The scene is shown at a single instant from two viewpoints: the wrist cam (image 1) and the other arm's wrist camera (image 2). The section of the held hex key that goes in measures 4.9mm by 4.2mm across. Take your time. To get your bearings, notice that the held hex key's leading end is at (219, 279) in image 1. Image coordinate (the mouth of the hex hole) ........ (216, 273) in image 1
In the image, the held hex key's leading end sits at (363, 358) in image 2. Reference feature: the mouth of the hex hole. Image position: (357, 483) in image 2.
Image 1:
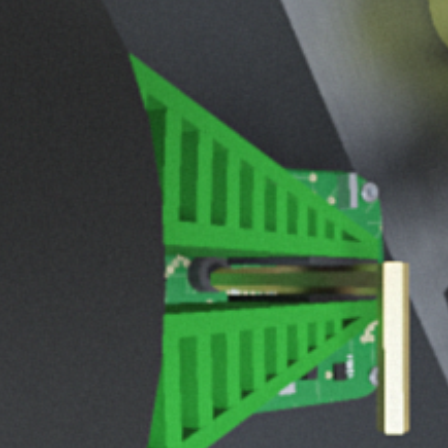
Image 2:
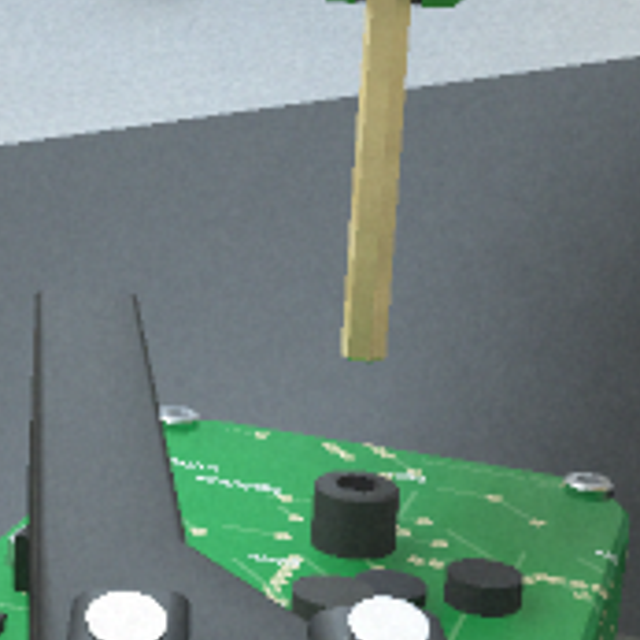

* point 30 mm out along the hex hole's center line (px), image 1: (284, 267)
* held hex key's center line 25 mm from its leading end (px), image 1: (270, 279)
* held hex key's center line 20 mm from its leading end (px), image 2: (376, 172)
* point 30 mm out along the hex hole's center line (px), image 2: (381, 206)
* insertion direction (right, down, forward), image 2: [-0.05, 0.97, 0.25]
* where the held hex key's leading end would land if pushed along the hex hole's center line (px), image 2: (354, 464)
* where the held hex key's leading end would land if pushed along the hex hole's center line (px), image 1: (195, 281)

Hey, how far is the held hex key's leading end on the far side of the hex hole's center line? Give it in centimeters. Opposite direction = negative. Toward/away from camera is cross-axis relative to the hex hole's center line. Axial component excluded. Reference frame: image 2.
0.6

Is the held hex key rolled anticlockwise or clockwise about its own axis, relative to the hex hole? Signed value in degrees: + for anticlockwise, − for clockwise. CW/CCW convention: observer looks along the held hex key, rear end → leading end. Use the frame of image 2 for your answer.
-2

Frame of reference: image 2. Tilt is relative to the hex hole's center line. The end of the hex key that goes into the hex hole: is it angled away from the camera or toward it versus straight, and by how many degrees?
Toward the camera, 5°

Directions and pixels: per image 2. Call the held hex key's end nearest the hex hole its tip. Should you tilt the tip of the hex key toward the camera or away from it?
away
